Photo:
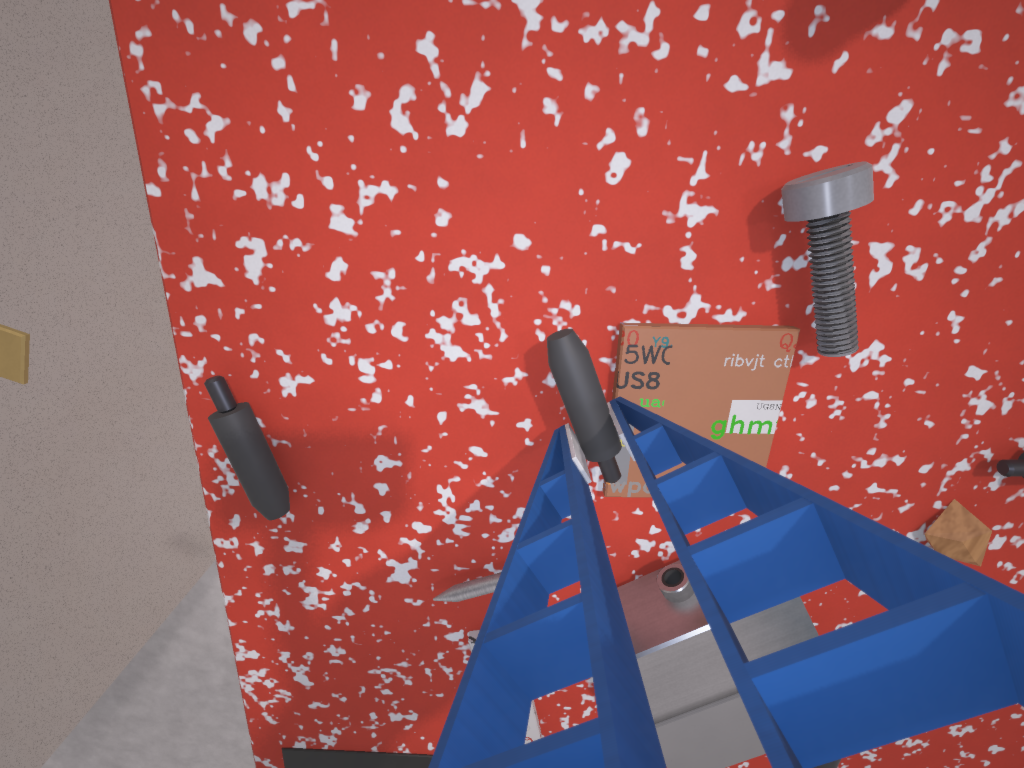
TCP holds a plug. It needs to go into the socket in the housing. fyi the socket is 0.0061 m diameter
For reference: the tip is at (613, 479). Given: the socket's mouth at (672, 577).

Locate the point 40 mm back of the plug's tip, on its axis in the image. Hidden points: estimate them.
(571, 365)
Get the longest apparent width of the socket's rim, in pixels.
18 px
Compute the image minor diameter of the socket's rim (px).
14 px
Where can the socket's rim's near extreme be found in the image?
(676, 583)
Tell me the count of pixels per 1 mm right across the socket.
3.0
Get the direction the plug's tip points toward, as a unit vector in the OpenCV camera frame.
[0.37, 0.87, 0.34]
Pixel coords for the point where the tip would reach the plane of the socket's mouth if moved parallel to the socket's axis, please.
(672, 577)
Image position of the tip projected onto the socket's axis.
(613, 478)
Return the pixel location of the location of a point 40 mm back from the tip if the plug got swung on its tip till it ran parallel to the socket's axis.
(550, 374)
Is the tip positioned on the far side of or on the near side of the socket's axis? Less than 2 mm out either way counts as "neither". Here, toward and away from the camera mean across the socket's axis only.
neither
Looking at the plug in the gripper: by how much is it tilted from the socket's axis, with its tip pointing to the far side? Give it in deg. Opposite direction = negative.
1
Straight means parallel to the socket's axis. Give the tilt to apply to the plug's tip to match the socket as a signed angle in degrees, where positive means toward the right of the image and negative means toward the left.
+9°
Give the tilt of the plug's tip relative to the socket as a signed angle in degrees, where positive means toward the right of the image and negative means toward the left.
-9°
